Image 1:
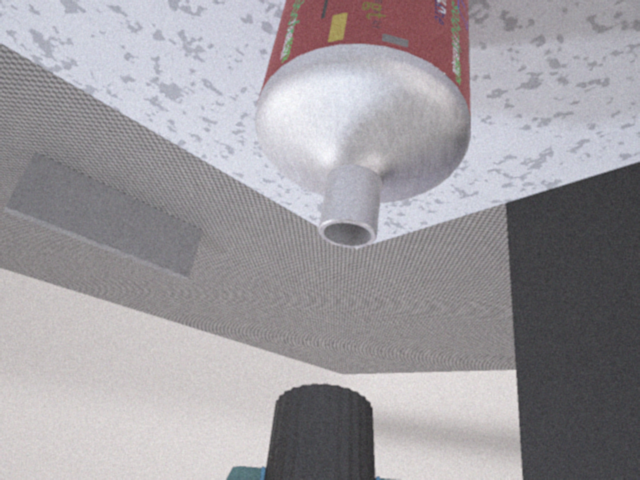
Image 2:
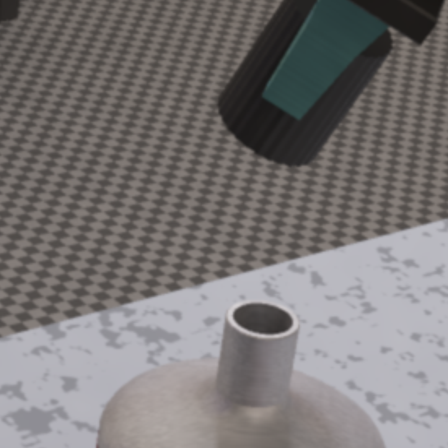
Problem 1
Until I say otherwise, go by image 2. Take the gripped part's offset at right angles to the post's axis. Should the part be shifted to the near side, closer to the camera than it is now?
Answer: Yes
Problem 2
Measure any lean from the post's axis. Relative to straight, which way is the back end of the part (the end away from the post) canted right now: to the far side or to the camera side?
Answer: Camera side
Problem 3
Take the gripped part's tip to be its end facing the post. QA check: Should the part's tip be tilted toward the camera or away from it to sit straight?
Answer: The tip should be tilted 7° toward the camera.
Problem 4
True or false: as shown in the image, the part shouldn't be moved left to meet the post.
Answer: True
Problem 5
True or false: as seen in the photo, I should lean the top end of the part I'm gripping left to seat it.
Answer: True
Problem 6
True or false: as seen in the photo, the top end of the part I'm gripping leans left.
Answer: False
